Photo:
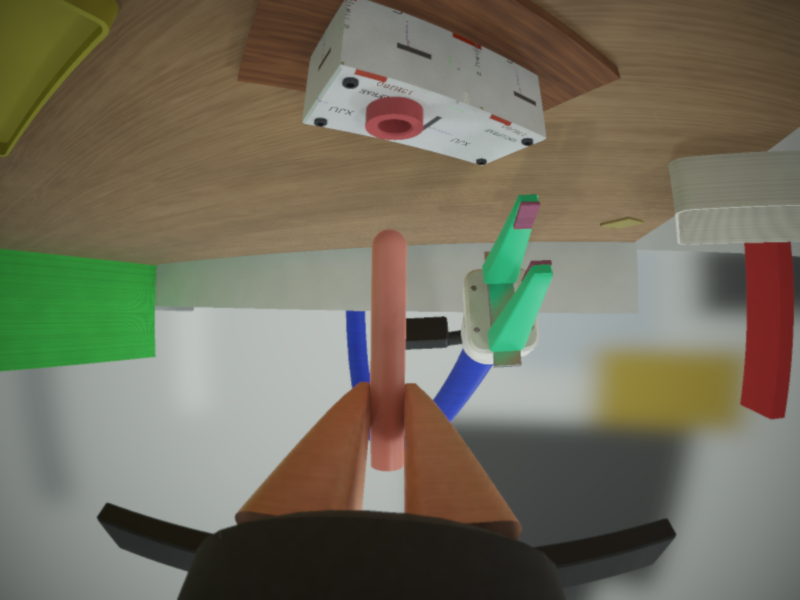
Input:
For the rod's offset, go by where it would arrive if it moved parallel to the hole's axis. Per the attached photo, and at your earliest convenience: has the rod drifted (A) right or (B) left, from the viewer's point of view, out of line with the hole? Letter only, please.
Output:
B
